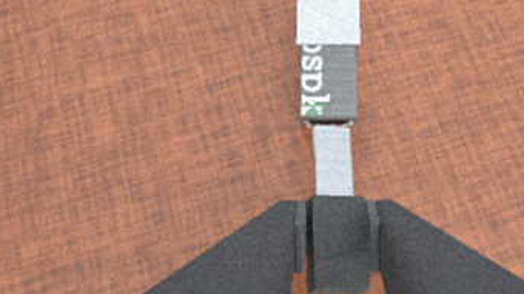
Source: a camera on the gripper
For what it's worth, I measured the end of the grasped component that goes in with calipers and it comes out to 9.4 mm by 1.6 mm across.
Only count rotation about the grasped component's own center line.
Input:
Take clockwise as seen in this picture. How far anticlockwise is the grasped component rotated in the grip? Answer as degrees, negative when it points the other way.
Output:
-15
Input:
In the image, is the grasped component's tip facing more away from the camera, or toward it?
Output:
away
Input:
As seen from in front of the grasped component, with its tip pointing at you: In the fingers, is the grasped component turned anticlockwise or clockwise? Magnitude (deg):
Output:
15° anticlockwise
